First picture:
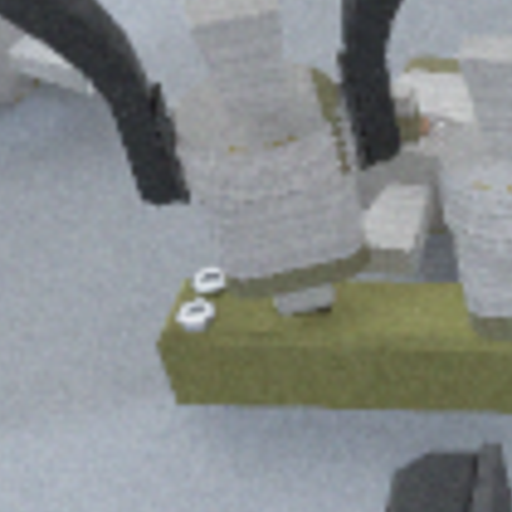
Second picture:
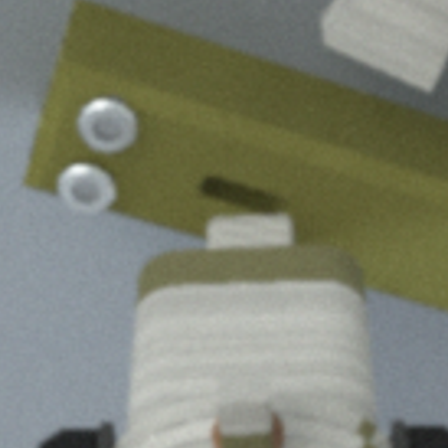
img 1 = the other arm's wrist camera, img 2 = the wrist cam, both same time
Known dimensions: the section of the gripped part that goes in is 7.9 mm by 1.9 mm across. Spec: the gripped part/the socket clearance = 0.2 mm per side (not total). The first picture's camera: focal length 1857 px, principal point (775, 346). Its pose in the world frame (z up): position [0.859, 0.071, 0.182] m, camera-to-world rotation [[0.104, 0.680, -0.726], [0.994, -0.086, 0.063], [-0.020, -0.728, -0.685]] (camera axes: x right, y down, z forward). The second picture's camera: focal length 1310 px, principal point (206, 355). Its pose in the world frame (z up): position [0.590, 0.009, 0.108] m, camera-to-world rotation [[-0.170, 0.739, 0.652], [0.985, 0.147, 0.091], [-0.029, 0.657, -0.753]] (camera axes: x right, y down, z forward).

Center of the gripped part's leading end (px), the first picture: (307, 305)
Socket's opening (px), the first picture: (303, 306)
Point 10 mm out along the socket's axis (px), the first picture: (289, 252)
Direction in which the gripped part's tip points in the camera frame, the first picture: [-0.03, 0.65, 0.76]
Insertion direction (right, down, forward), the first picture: [0.02, 0.73, 0.68]
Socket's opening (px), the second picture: (243, 199)
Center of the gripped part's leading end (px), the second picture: (250, 223)
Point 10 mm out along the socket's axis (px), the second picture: (242, 265)
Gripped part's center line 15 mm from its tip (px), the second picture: (251, 343)
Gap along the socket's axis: 1.5 mm
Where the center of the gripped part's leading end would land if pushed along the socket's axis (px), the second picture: (250, 214)
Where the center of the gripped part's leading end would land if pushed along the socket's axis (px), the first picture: (309, 313)

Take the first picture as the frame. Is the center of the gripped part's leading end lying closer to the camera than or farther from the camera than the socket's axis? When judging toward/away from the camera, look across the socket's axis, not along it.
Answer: Closer

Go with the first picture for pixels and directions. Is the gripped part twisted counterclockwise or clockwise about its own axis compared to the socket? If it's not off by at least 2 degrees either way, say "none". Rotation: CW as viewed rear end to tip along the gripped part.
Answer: Counterclockwise

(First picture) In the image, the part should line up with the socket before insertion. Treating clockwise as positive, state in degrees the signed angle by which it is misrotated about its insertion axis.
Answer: -23°

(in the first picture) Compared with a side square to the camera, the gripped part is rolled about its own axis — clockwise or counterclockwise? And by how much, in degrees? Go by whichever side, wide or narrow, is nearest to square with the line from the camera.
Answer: Hard to tell from this view: probably between 25 degrees clockwise and 7 degrees counterclockwise. A closer look or another angle would help.

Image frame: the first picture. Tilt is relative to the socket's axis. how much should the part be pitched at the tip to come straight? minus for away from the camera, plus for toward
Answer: +7°

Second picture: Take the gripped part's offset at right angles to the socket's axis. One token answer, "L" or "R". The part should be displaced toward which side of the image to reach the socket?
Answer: L

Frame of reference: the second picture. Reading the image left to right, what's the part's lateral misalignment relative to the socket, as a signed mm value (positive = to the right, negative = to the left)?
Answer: +0.6 mm
